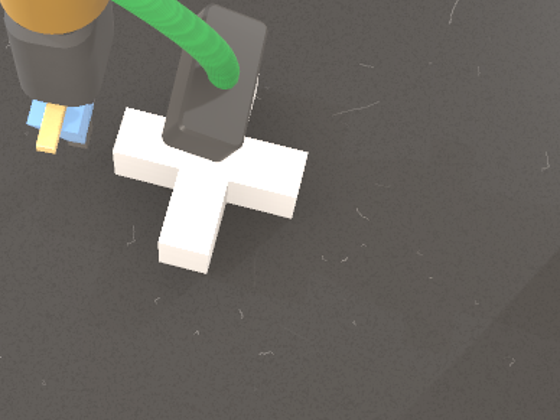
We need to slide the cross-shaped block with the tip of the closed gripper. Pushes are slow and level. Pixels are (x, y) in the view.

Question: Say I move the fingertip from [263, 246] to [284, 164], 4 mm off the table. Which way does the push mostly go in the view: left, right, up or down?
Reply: up

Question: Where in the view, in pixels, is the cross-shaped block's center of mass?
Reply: [209, 163]

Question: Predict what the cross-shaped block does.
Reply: It slides, and turns counterclockwise by about 35° (seen from above).
